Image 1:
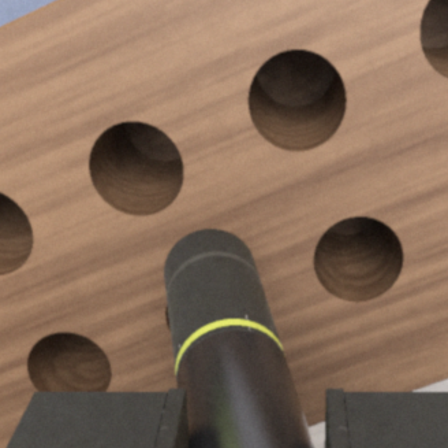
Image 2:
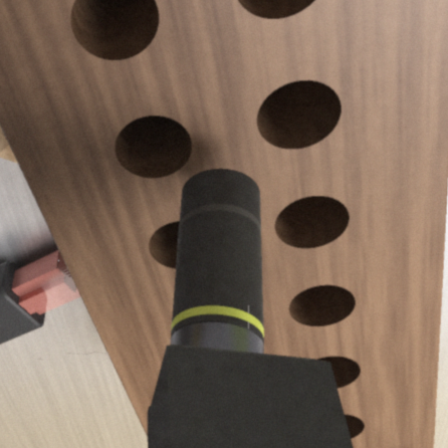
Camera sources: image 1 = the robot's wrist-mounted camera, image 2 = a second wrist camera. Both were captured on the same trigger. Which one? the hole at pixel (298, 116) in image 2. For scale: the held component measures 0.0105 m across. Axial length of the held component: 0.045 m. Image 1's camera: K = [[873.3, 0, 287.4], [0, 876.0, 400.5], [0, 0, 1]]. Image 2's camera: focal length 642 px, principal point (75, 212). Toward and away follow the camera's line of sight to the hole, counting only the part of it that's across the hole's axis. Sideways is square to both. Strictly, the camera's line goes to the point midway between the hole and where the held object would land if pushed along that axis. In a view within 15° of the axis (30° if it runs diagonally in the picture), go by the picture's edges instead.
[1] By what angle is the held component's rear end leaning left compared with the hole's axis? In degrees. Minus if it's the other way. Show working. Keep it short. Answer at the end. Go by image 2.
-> Tip at (220, 193)
20 mm back along its center line: (217, 320)
If it were straight, that would be at (237, 304)
The difference has a component of 24.6 px left
At about 8.8 px/mm, that's 24.6 / 8.8 = 2.8 mm
Its rear end leans asin(2.8 / 20) = 8° that way, so its tip points right
Answer: 8

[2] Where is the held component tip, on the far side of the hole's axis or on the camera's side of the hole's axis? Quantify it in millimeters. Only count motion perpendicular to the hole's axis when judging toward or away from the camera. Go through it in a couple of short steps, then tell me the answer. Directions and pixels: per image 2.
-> Image 2: tip at (220, 193), hole at (298, 116)
Image 1: tip at (209, 270), hole at (136, 169)
Let g be the gap along the axis, d the offset away from image 2's camera, and s the offset to the right in image 2
s ≈ -12.3 mm
In image 2 it looks 6.4 mm out along the axis: 0.58 g + 0.81 d + 0.09 s = 6.4
In image 1 it looks 5.4 mm out along the axis: 0.31 g - 0.8 d - 0.51 s = 5.4
Solving: g = 7.4 mm, d = 4.0 mm
Answer: far side, 4.0 mm

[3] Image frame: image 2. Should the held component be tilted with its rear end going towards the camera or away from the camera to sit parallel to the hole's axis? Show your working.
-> Tip at (220, 193)
20 mm back along its center line: (217, 320)
If it were straight, that would be at (237, 304)
The difference has a component of 13.9 px away from the camera
At about 5.74 px/mm, that's 13.9 / 5.74 = 2.4 mm
Its rear end leans asin(2.4 / 20) = 7° that way, so its tip points towards the camera
Answer: towards
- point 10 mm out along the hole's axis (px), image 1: (122, 195)
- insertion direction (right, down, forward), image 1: [0.00, -0.50, 0.87]
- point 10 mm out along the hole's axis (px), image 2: (313, 159)
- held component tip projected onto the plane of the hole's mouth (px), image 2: (215, 160)
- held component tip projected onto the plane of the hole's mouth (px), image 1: (214, 247)

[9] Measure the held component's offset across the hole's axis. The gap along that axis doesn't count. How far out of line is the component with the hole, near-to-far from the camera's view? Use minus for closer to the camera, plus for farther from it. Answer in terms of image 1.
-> +5.5 mm

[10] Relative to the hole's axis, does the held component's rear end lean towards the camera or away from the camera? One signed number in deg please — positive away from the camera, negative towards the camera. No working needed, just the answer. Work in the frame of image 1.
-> 0

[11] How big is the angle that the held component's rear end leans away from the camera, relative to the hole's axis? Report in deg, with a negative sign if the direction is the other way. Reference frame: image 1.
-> 0
